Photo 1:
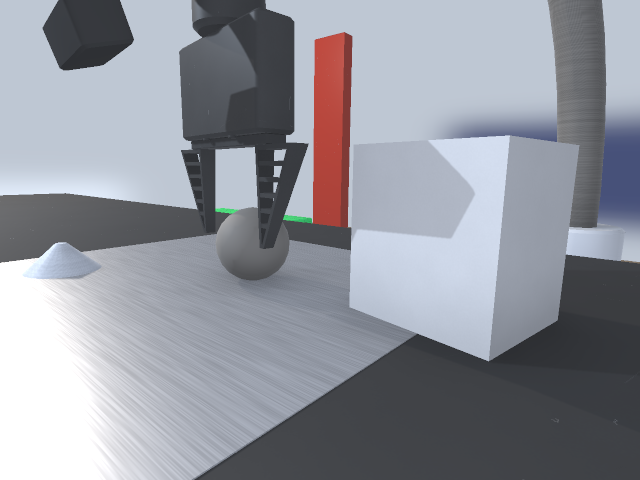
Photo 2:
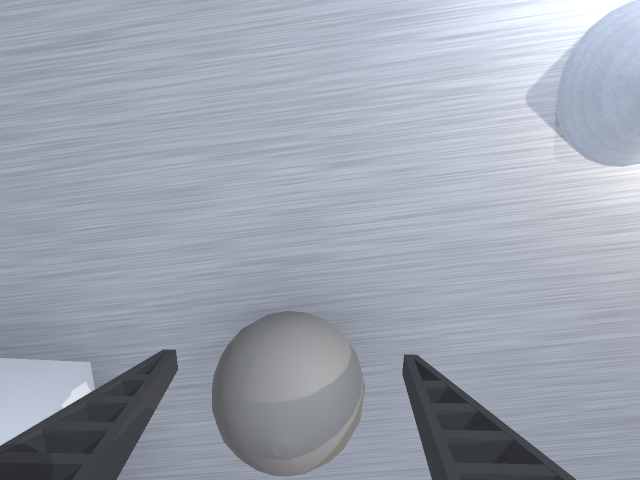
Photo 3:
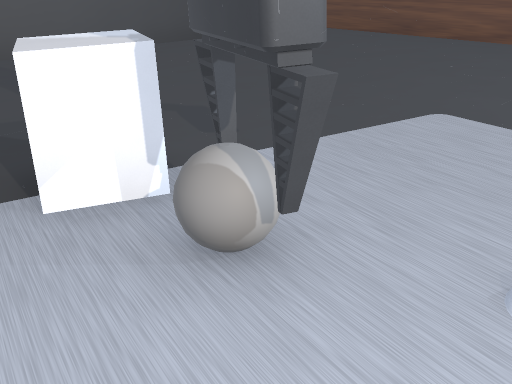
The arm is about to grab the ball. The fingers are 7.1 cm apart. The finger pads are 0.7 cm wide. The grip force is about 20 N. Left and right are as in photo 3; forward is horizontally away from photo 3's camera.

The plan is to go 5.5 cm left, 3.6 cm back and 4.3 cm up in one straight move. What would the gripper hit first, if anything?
Nothing
